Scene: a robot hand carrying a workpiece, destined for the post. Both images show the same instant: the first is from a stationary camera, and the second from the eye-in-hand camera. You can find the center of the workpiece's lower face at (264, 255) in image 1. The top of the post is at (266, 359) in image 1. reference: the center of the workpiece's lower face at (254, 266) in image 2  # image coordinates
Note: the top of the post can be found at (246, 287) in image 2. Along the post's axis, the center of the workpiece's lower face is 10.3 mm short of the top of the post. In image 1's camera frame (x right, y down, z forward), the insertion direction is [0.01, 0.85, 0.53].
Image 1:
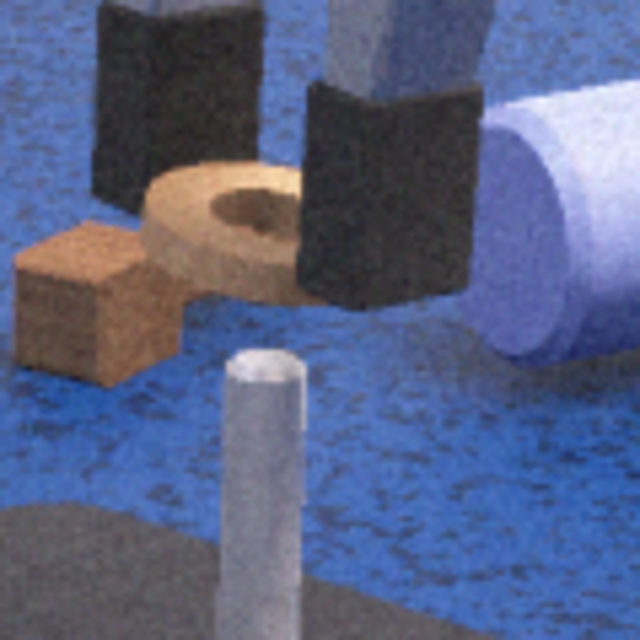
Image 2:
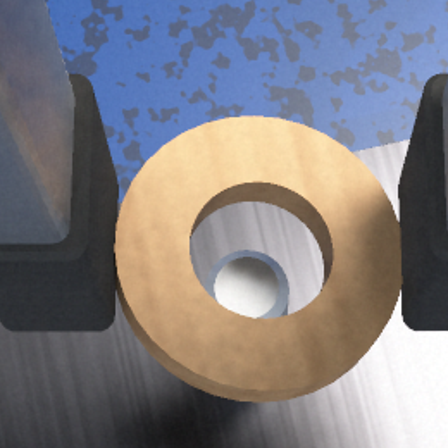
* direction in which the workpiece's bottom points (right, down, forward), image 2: [-0.14, 0.28, 0.95]
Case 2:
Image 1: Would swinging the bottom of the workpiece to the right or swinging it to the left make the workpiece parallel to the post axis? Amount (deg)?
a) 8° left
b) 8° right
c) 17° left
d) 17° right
b
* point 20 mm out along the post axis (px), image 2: (244, 215)
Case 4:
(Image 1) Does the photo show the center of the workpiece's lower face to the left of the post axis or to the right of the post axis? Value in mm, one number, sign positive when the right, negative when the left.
-0.5
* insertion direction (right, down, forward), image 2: [0.00, 0.22, 0.98]
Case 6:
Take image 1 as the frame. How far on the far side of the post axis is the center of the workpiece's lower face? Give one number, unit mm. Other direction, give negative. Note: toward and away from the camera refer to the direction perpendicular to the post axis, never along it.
-1.3
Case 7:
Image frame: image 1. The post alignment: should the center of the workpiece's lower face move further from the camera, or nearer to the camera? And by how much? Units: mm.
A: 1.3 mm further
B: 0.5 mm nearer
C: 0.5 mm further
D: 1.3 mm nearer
A
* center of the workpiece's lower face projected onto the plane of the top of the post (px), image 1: (261, 363)
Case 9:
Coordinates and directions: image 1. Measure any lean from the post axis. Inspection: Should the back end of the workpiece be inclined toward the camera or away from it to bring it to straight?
The back end should be inclined 4° away from the camera.
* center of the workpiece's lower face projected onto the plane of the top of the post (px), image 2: (255, 299)
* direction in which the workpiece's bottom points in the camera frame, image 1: [-0.11, 0.79, 0.60]
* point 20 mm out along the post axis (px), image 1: (272, 147)
